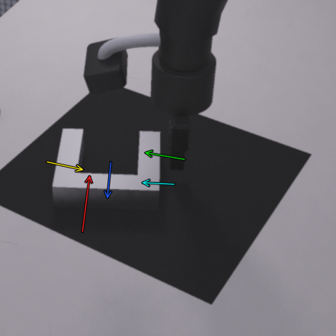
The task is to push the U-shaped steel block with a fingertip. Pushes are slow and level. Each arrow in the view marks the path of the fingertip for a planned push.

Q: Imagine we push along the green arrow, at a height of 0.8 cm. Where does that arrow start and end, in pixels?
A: From (184, 159) to (145, 152)

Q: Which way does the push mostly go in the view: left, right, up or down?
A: left

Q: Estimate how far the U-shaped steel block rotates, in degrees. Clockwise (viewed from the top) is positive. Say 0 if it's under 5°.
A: -12
